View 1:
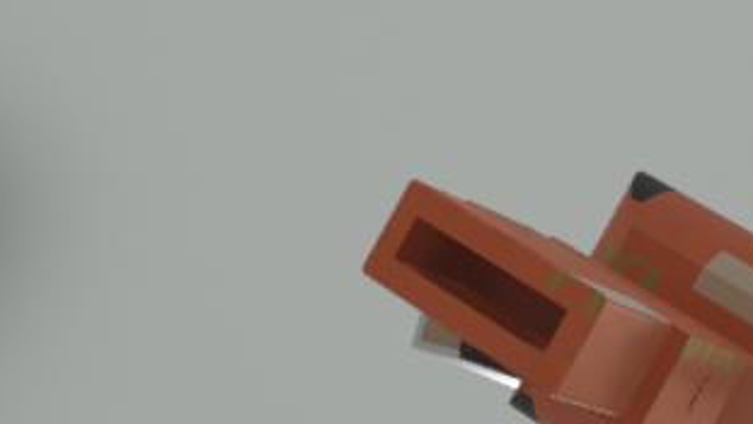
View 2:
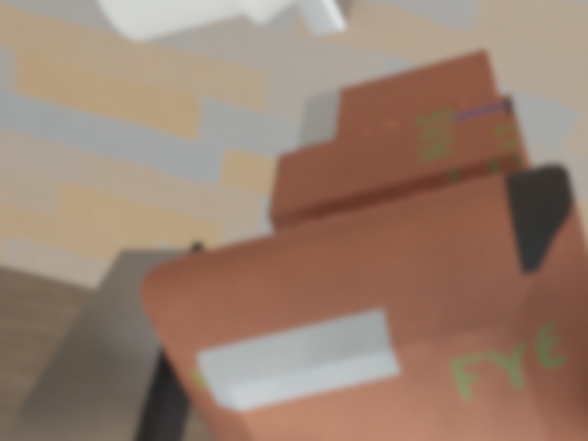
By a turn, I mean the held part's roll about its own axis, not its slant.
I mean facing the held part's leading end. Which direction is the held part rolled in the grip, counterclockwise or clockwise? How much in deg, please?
16.8° clockwise

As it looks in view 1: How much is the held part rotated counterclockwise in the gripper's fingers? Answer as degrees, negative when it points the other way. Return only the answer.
-16.8

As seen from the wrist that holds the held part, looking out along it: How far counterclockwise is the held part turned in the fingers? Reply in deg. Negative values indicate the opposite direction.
+16.8
